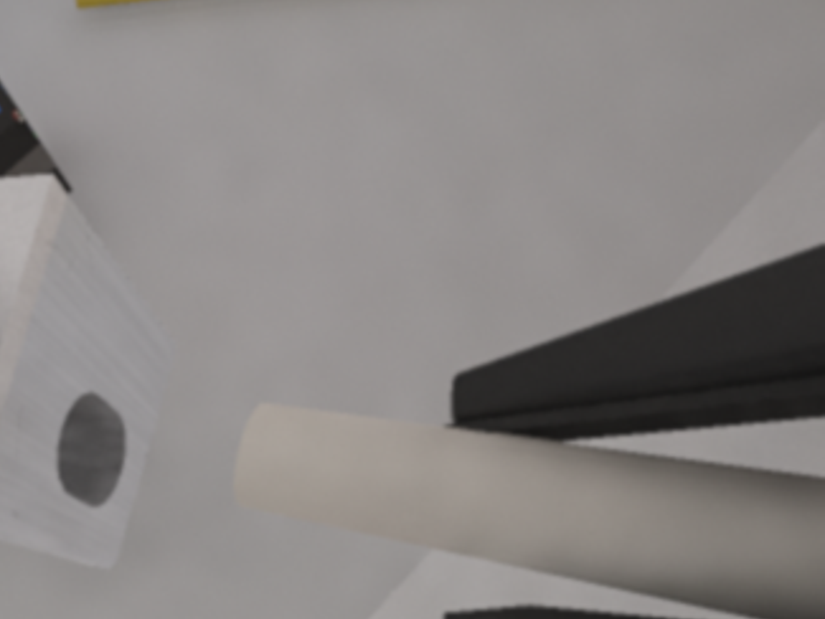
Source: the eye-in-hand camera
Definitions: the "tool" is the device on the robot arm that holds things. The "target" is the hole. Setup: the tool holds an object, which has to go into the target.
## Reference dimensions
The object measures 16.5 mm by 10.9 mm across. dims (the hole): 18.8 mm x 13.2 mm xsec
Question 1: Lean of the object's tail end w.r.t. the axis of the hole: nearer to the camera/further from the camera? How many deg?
nearer, 2 degrees
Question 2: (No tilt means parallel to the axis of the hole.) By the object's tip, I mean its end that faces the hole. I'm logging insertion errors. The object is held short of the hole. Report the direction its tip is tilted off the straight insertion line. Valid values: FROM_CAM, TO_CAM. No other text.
FROM_CAM
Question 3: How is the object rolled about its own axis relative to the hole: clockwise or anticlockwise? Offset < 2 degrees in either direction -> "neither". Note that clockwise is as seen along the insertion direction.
anticlockwise
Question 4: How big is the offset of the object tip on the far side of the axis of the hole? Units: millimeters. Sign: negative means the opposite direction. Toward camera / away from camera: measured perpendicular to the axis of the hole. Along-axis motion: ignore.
-2.5
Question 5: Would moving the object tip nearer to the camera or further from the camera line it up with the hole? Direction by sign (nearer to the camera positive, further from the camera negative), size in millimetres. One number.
-2.5
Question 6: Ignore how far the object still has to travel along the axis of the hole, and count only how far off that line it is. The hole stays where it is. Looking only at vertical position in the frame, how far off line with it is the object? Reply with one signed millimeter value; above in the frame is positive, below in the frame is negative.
+2.5 mm
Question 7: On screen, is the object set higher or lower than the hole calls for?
higher
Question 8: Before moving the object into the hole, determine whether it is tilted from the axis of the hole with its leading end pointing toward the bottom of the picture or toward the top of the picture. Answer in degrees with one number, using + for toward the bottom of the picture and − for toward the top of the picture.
-1
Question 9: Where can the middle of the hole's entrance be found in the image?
(94, 452)
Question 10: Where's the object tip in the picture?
(261, 457)
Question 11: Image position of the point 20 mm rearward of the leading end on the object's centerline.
(479, 495)
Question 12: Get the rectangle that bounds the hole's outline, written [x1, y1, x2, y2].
[56, 392, 125, 506]
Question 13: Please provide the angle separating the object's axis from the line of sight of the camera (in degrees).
74 degrees
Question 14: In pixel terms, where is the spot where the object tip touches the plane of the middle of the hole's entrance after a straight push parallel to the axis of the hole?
(88, 431)
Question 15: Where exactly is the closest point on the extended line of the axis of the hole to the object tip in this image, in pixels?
(263, 480)
